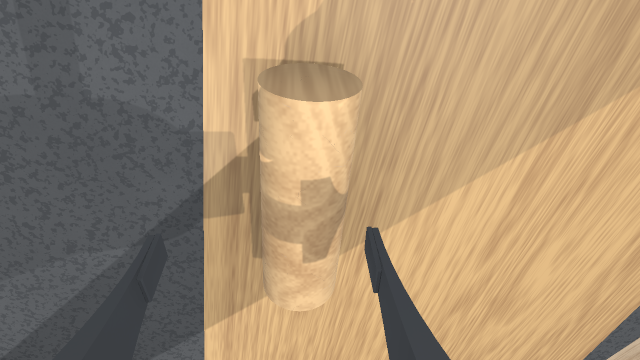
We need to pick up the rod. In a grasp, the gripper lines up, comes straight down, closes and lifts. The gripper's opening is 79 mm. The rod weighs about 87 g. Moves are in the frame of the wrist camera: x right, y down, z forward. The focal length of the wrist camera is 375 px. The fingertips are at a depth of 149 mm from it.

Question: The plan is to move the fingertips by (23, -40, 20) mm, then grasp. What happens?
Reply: It's held firmly, and lifts cleanly.

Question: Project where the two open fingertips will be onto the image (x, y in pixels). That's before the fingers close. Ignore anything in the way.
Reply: (234, 147) and (410, 143)

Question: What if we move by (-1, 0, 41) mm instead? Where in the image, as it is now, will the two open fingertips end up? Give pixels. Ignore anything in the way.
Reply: (197, 230) and (354, 225)

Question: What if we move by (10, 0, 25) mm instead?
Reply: (209, 234) and (380, 229)
